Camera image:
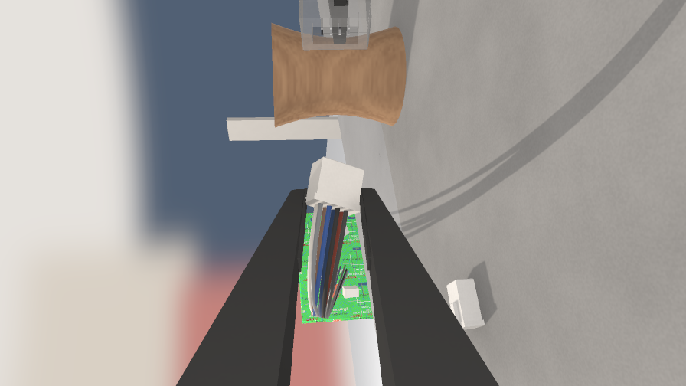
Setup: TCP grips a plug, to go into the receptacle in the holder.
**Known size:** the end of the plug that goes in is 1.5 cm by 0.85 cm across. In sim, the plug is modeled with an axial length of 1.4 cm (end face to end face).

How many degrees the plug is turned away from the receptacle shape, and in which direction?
26.9° clockwise

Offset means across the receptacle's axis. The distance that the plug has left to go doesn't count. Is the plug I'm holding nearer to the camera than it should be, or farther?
It's farther than it should be.

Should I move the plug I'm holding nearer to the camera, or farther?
I should move it nearer.

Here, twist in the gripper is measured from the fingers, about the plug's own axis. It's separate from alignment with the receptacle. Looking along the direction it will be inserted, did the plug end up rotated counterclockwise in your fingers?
No

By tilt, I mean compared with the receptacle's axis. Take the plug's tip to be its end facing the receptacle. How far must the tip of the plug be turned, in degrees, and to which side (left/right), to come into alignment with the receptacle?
9.4 degrees, left

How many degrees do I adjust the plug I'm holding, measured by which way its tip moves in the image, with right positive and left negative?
-9.4°

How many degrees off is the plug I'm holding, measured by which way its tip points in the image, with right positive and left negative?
9.4°
